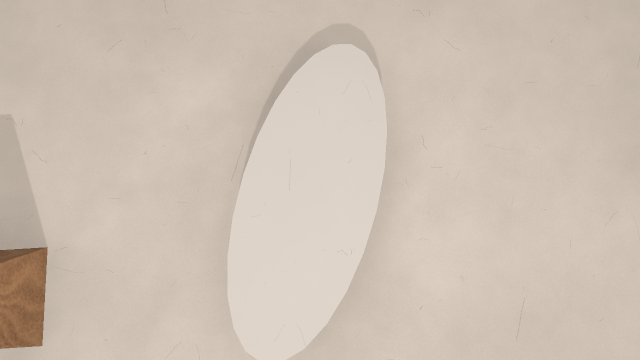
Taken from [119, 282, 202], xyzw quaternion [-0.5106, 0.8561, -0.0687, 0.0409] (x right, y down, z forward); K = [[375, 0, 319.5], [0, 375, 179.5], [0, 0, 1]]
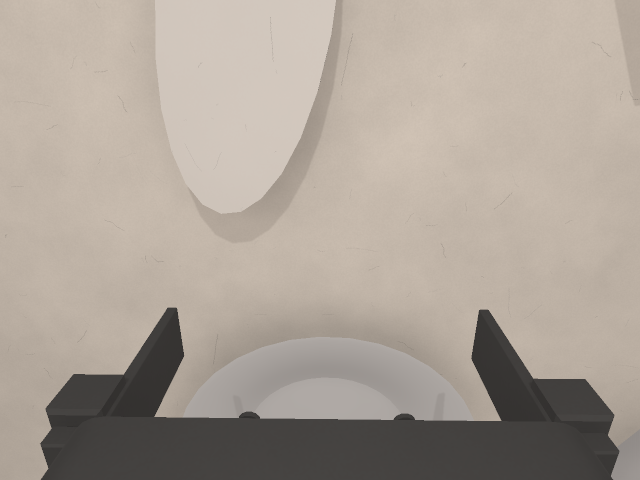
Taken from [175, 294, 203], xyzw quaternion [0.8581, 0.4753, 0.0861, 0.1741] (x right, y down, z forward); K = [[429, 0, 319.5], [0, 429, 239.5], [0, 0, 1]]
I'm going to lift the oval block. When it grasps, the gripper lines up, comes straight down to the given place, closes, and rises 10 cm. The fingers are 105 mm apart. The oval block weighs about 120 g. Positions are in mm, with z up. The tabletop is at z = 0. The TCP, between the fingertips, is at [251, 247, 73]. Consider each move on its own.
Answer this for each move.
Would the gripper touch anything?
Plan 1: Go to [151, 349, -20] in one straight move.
Yes.
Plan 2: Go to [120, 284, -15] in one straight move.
Yes.
